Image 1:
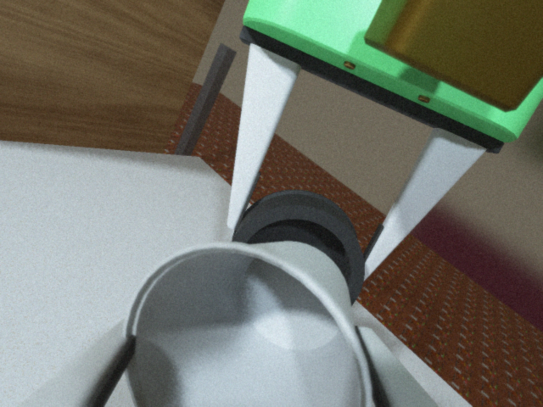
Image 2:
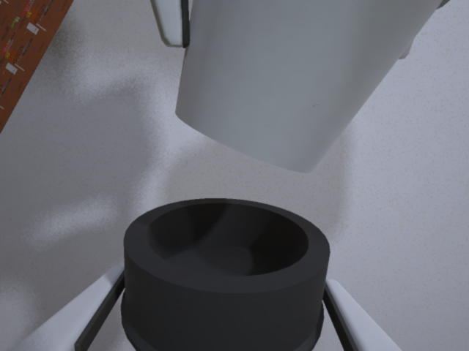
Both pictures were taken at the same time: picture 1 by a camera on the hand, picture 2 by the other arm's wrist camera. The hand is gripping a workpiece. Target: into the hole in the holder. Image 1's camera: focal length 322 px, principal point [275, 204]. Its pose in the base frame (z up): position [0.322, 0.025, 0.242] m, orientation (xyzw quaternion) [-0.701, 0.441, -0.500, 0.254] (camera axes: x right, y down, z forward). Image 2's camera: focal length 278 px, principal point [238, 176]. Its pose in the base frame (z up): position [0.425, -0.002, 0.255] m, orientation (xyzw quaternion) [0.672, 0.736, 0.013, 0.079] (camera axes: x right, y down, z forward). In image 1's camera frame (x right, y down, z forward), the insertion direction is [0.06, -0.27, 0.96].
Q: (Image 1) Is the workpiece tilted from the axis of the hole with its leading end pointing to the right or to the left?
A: Right
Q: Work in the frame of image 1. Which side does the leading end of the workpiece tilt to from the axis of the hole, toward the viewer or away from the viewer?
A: Away
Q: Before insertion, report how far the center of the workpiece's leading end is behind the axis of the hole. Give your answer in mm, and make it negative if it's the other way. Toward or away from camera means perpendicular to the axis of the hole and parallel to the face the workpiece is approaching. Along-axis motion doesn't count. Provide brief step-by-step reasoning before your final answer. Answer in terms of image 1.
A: Image 1: leading end at [292, 297], hole at [294, 272]
Image 2: leading end at [245, 139], hole at [228, 229]
Let g be the gap along the axis, d the offset away from image 1's camera, and s the offset to the right in image 1
s ≈ -0.6 mm
In image 1 it looks 9.4 mm out along the axis: 0.46 g + 0.89 d = 9.4
In image 2 it looks 27.3 mm out along the axis: 0.91 g + 0.39 d - 0.17 s = 27.3
Solving: g = 32.6 mm, d = -6.3 mm
=> -6.3
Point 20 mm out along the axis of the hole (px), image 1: [293, 294]
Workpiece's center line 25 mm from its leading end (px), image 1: [270, 325]
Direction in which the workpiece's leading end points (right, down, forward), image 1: [0.33, -0.09, 0.94]
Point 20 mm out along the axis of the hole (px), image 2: [232, 174]
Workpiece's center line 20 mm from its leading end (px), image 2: [273, 75]
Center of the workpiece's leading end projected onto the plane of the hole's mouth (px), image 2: [237, 237]
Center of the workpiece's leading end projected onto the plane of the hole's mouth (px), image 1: [292, 260]
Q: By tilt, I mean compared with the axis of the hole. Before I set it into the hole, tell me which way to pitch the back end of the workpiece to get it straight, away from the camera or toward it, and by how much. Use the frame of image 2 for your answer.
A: Away from the camera by 3°
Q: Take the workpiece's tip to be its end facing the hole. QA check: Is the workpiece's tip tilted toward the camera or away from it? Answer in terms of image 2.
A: The tip is tilted 3° away from the camera.
